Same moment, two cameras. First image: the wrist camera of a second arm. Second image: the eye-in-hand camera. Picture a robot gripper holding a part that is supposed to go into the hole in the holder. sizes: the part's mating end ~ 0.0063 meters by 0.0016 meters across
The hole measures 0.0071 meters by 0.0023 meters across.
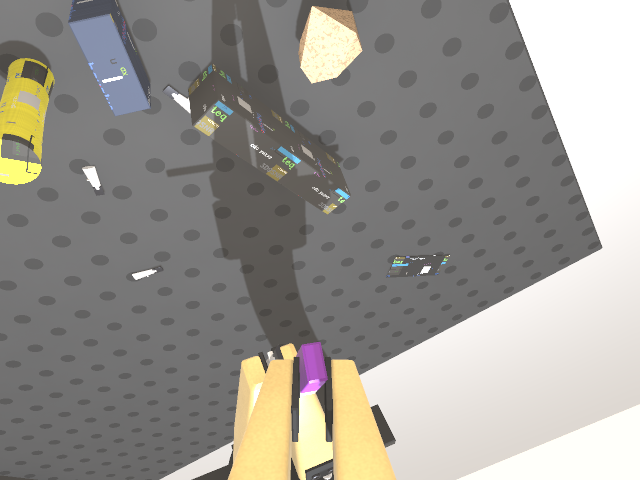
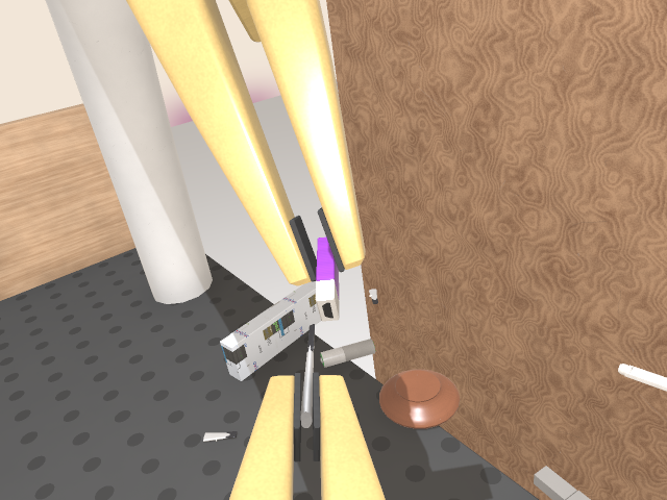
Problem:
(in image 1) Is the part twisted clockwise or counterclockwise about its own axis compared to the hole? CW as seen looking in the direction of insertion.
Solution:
clockwise

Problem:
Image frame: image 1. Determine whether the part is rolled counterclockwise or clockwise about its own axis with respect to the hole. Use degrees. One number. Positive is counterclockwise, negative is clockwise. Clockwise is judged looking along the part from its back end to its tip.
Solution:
-10

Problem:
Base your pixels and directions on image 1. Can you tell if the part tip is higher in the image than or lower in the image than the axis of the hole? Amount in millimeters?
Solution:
higher, 7 mm

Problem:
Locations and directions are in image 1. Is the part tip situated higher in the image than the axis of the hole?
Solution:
yes
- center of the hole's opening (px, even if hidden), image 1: [303, 378]
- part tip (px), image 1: [279, 355]
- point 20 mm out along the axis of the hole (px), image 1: [295, 388]
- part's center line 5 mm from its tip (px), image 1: [278, 358]
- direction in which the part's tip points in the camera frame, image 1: [0.16, -0.42, -0.89]
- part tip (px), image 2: [312, 329]
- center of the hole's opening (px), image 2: [327, 310]
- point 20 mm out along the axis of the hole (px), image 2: [326, 376]
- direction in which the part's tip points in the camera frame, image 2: [0.04, -0.72, 0.69]
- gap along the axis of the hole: 0 mm
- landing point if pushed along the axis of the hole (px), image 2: [312, 329]
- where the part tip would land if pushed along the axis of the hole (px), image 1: [279, 354]
